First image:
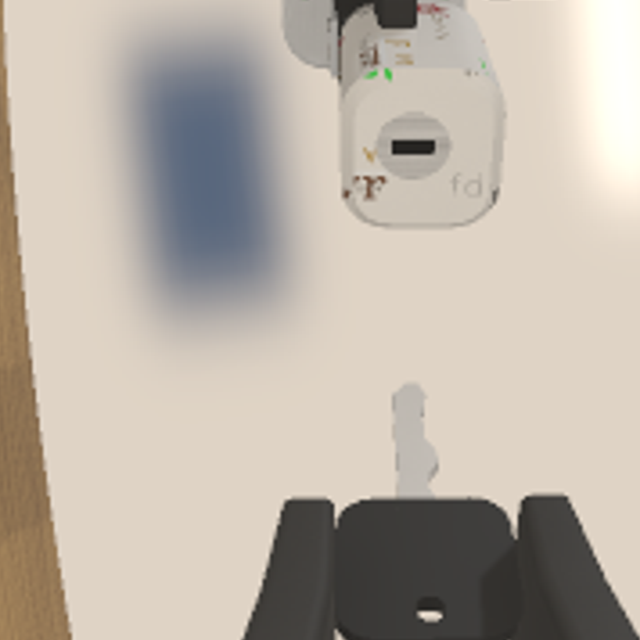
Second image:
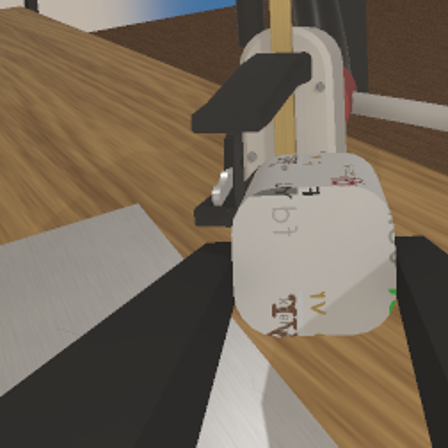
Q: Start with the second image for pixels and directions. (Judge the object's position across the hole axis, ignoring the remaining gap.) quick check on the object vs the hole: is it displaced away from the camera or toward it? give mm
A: away from the camera, 11.2 mm
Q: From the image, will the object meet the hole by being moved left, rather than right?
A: No
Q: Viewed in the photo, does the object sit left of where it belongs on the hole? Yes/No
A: Yes
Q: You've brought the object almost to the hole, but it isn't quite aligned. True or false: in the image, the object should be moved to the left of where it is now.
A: False
